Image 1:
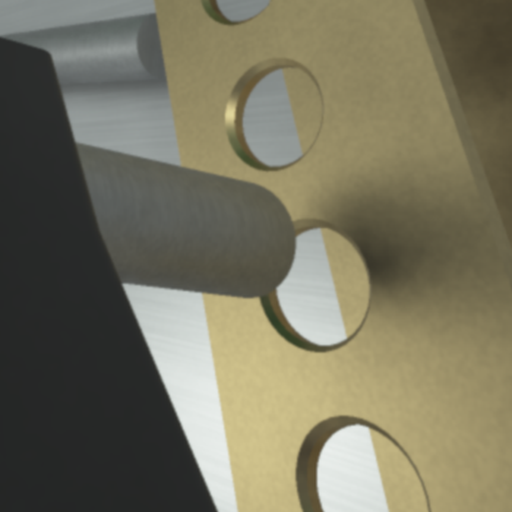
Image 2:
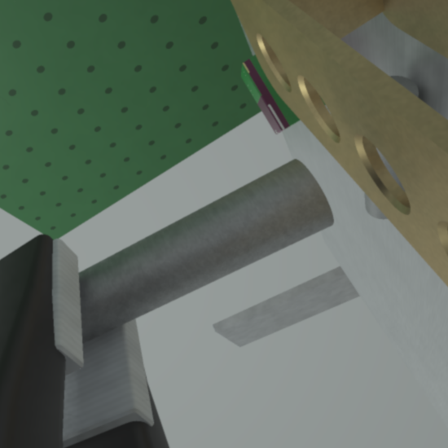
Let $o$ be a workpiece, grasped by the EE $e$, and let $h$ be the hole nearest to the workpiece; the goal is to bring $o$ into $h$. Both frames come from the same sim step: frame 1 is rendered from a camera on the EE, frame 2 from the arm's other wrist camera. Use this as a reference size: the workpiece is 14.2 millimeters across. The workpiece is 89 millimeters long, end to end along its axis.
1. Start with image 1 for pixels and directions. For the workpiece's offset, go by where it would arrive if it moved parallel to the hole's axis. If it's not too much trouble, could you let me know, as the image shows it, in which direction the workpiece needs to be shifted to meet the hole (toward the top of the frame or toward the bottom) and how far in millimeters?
Toward the bottom of the frame, 4 mm
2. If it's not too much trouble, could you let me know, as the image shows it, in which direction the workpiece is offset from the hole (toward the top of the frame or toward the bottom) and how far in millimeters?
Toward the top of the frame, 4 mm
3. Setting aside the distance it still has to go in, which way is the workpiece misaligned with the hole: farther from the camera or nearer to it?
Farther
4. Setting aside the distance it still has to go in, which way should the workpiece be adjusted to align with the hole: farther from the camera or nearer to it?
Nearer
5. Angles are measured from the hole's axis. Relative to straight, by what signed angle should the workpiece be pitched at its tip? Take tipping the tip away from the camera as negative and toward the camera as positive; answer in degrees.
+7°
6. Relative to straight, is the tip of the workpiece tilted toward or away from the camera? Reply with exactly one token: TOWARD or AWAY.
AWAY
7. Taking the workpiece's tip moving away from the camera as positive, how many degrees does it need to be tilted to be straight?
-7°
